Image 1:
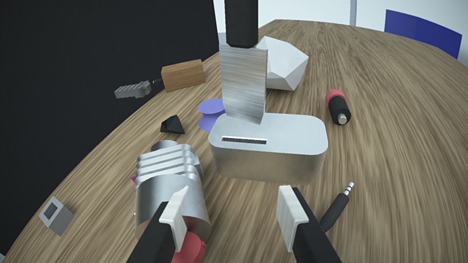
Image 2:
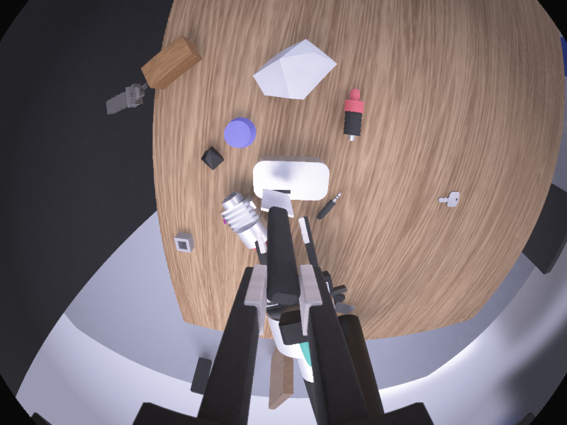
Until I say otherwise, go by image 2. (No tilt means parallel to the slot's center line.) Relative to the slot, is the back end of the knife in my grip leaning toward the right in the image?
Yes
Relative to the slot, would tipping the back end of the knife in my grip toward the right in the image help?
No
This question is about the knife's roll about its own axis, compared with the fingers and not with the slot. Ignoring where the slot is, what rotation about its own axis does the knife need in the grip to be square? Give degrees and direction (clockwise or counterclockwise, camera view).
17° counterclockwise
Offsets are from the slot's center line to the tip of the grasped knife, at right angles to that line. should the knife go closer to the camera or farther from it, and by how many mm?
farther from the camera, 4.7 mm
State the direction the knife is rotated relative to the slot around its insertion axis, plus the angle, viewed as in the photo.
clockwise, 15°
